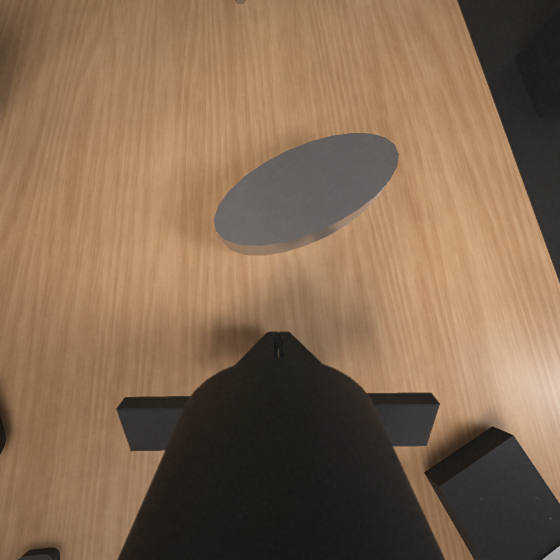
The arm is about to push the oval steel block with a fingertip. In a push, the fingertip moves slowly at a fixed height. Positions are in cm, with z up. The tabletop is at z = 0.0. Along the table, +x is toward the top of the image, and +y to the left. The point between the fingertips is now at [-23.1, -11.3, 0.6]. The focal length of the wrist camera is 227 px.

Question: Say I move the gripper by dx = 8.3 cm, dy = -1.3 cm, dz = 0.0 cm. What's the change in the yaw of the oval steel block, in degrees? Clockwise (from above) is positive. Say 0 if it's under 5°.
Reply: 10

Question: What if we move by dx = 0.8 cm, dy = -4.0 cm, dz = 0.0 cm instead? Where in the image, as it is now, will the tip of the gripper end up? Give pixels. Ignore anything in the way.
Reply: [344, 326]

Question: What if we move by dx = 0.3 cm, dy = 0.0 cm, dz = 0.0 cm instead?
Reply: [278, 334]
